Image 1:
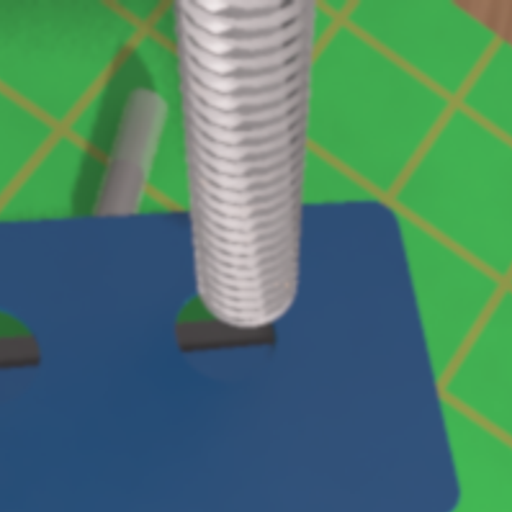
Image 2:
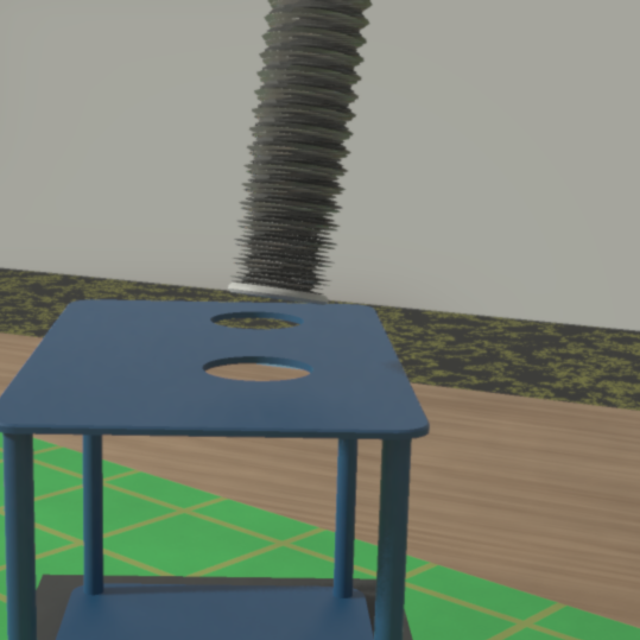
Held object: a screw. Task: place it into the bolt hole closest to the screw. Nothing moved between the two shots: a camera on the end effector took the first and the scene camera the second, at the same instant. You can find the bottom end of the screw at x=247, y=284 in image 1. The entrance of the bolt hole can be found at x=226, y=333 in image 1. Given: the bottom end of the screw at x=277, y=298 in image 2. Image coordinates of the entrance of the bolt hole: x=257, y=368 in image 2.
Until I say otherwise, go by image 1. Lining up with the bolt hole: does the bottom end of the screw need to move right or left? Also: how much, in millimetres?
Left, 0.2 mm
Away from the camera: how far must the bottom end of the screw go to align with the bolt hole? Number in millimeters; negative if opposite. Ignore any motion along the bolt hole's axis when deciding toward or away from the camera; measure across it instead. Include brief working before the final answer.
Image 1: leading end at x=247, y=284, bolt hole at x=226, y=333
Image 2: leading end at x=277, y=298, bolt hole at x=257, y=368
Let g be the gap along the axis, d the offset away from image 1's camera, and s the offset to the right in image 1
s ≈ 0.2 mm
In image 1 it looks 10.3 mm out along the axis: 0.46 g + 0.89 d = 10.3
In image 2 it looks 13.3 mm out along the axis: 0.98 g - 0.11 d - 0.19 s = 13.3
Solving: g = 14.1 mm, d = 4.3 mm
So: -4.3
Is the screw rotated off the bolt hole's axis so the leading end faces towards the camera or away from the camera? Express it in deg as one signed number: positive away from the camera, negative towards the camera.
-1
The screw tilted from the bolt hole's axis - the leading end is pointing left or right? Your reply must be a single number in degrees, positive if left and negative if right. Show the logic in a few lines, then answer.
Leading end at x=247, y=284
50 mm back along its center line: x=245, y=101
If it were straight, that would be at x=310, y=130
The difference has a component of 70.7 px left
At about 6.51 px/mm, that's 70.7 / 6.51 = 10.9 mm
Its rear end leans asin(10.9 / 50) = 13° that way, so its leading end points right
So: -13
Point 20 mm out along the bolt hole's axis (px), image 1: x=244, y=287
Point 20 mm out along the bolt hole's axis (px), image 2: x=259, y=265
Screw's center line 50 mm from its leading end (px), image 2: x=314, y=35
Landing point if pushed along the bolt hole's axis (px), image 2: x=276, y=371
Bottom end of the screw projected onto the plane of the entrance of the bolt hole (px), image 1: x=233, y=316
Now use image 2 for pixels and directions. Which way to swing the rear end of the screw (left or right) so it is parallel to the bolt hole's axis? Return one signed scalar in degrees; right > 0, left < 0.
-7
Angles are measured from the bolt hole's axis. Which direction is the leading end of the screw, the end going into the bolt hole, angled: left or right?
left
